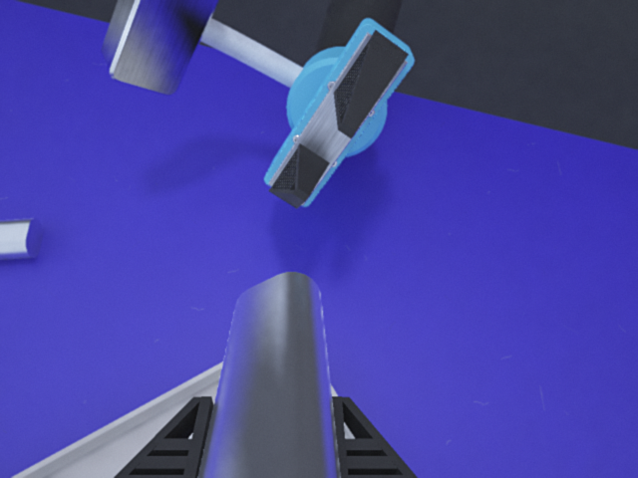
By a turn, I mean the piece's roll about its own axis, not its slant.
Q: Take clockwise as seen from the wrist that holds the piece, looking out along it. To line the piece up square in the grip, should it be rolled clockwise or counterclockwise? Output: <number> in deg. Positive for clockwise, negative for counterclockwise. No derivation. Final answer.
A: +27
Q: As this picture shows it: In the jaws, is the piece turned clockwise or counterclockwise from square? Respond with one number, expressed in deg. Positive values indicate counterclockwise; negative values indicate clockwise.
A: +27
